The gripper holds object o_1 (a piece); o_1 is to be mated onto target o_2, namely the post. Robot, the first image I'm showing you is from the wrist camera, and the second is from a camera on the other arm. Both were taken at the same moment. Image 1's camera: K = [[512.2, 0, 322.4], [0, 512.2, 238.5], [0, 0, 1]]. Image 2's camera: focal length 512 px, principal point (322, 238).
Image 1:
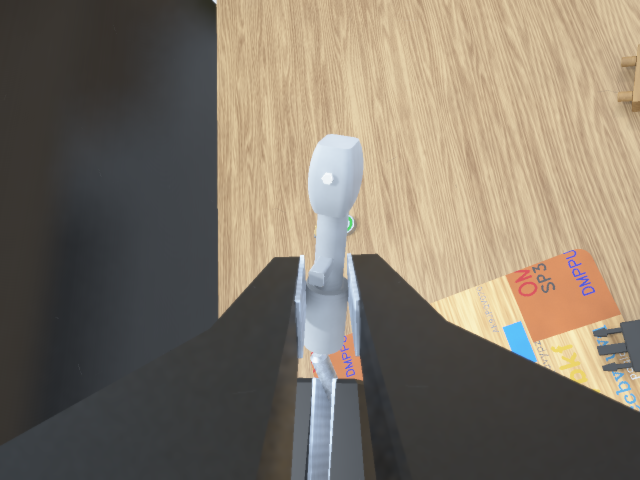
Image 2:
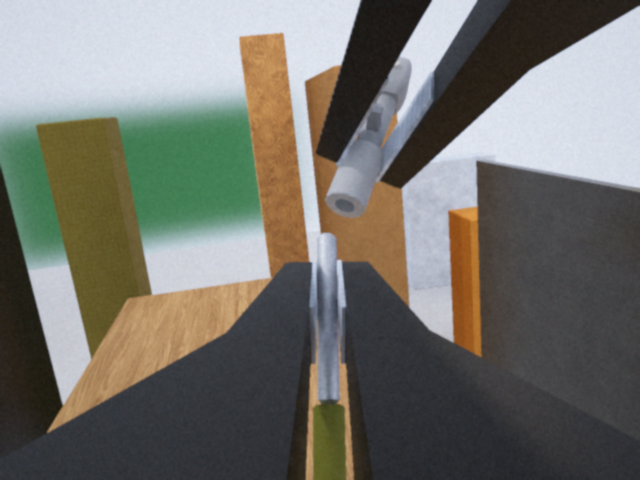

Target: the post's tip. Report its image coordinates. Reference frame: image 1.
(317, 353)
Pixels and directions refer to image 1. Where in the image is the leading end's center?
(323, 341)
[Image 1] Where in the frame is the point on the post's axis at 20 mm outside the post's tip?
(295, 301)
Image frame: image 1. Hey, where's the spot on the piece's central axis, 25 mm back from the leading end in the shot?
(329, 264)
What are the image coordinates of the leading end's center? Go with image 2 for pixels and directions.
(344, 205)
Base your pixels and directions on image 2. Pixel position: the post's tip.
(326, 235)
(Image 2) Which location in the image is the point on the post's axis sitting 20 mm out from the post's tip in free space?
(325, 169)
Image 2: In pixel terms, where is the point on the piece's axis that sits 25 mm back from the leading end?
(370, 139)
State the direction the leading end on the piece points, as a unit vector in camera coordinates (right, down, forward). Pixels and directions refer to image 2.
[-0.32, 0.81, -0.48]
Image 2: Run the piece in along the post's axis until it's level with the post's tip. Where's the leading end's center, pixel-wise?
(345, 230)
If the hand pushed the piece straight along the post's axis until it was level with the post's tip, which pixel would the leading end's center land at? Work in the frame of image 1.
(331, 360)
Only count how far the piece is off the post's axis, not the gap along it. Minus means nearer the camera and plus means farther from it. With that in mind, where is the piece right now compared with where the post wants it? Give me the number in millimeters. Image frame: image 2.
-2.6 mm
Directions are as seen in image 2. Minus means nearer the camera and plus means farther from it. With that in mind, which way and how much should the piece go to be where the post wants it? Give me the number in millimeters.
+2.6 mm
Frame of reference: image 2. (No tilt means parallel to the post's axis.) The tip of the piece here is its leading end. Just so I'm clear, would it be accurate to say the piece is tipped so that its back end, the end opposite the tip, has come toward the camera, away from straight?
No
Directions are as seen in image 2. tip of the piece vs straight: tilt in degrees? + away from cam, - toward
-10°
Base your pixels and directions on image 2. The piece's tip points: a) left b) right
a
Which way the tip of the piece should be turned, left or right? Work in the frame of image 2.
It should be turned to the right.
